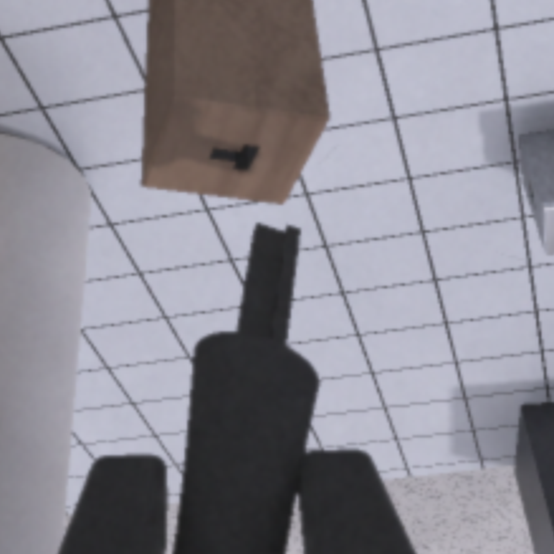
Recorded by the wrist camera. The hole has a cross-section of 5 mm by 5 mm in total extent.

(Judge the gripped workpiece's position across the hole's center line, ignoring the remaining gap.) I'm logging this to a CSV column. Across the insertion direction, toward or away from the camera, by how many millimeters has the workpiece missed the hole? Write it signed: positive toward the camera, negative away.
-3.8

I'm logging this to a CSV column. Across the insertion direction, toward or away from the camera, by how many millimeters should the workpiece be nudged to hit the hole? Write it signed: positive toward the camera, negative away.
3.8

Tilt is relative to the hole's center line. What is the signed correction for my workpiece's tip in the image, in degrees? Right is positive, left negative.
-13°

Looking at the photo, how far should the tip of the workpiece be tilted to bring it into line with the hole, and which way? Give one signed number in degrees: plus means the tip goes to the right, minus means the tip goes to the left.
-13°

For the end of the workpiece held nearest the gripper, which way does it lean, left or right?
left

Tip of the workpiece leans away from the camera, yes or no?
Yes

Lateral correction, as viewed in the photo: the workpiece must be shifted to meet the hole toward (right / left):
Left

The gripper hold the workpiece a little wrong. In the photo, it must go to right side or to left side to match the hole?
Left side

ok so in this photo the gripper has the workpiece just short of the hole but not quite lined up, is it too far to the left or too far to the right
too far to the right
